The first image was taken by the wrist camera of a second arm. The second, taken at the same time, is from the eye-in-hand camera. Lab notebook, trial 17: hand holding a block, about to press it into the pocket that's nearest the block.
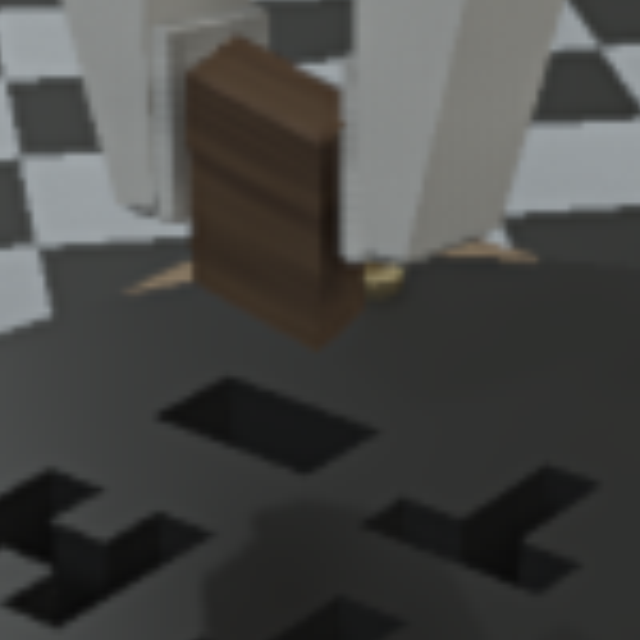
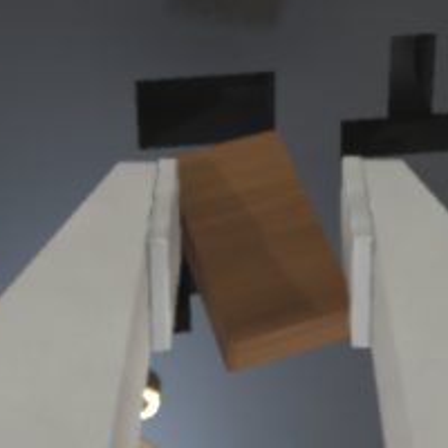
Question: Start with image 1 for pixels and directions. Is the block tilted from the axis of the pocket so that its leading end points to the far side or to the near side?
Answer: Far side

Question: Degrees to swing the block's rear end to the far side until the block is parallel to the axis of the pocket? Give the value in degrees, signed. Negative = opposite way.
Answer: 20

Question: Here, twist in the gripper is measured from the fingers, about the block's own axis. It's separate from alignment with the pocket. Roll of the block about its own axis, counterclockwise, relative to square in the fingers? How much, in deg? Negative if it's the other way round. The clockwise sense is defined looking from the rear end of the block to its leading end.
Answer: -2

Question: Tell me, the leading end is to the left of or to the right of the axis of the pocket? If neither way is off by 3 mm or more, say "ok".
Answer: ok

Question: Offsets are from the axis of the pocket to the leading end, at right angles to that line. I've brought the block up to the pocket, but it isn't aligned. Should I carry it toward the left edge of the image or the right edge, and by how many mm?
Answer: The left edge, 1 mm

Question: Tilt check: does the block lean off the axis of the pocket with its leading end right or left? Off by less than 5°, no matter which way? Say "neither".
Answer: neither

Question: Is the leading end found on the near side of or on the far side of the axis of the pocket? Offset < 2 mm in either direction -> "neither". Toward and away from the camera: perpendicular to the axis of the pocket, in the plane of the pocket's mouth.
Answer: neither
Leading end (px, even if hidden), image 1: [277, 300]
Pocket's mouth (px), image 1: [266, 424]
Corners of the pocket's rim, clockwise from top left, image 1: [150, 416], [228, 375], [382, 431], [306, 476]
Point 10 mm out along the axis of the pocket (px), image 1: [264, 334]
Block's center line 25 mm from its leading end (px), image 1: [277, 109]
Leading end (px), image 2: [218, 158]
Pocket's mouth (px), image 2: [206, 110]
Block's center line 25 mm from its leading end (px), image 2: [283, 316]
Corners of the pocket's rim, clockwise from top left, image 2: [134, 80], [275, 70], [275, 139], [138, 150]
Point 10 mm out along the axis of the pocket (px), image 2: [211, 151]
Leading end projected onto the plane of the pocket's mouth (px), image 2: [211, 103]
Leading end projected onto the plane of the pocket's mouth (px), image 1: [279, 421]

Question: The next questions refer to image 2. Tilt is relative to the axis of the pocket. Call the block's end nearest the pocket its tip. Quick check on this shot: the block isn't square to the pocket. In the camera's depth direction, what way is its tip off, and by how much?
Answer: Toward the camera, 16°

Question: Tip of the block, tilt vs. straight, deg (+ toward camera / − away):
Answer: 16°
